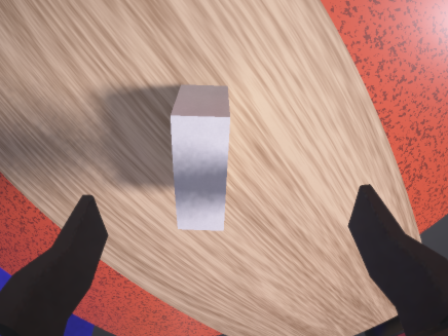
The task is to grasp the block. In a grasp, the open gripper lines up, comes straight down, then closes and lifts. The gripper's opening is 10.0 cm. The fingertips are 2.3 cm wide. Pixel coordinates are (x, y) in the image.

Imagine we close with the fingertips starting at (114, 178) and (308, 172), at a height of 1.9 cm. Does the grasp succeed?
Yes.
